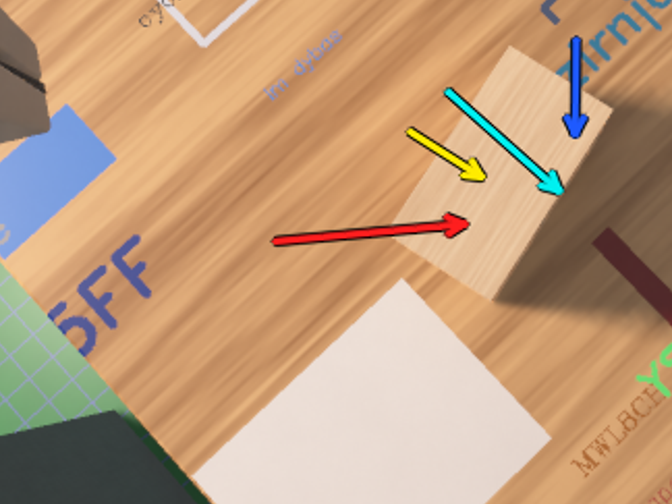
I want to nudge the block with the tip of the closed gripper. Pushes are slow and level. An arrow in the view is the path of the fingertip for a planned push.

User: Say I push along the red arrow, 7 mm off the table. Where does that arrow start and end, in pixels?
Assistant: From [275, 241] to [464, 224]

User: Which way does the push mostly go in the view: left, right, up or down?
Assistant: right

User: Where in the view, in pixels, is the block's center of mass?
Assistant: [500, 182]

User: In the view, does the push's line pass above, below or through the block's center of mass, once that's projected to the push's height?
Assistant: Below it

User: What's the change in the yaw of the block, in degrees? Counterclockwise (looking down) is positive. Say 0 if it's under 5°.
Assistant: 21
